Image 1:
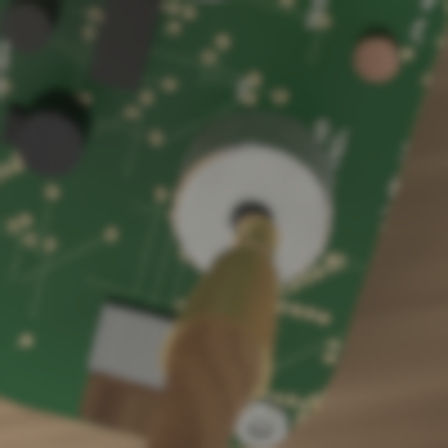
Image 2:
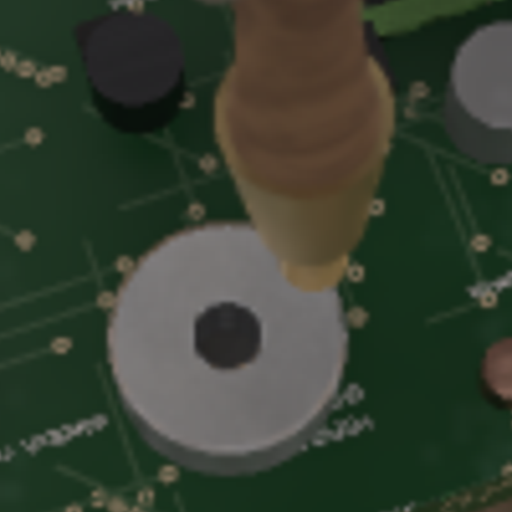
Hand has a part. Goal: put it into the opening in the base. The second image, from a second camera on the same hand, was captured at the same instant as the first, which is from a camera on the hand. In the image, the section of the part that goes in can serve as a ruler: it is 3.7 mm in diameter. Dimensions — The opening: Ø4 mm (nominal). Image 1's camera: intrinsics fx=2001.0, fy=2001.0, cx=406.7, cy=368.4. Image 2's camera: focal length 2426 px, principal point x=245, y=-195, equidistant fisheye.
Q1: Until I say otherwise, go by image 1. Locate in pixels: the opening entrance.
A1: x=251, y=220
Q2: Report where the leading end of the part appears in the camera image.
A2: x=258, y=235
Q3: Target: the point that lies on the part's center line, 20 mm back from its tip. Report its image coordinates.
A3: x=219, y=350
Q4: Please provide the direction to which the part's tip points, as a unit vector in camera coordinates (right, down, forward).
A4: [0.08, -0.48, 0.87]
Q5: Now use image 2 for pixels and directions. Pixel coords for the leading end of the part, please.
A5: x=313, y=259
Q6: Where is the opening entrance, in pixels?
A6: x=227, y=334
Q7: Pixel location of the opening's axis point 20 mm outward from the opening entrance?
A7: x=225, y=252
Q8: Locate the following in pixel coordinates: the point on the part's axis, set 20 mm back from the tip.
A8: x=305, y=130
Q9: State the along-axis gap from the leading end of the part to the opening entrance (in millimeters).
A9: 12.7 mm
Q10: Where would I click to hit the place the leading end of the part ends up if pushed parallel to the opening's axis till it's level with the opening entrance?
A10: x=306, y=311
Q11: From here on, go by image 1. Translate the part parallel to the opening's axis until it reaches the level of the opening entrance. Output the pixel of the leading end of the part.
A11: x=267, y=173
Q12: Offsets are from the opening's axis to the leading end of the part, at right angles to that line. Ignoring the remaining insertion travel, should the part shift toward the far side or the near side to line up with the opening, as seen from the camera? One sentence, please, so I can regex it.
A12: It should shift toward the far side.
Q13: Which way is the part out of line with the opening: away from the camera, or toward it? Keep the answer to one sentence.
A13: It is out of line toward the camera.
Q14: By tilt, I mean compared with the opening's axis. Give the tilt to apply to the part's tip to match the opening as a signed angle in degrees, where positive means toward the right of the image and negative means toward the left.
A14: -4°
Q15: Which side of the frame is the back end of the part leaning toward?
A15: Left
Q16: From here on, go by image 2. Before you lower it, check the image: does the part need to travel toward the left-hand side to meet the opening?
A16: Yes
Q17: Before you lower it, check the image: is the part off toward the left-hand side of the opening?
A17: No
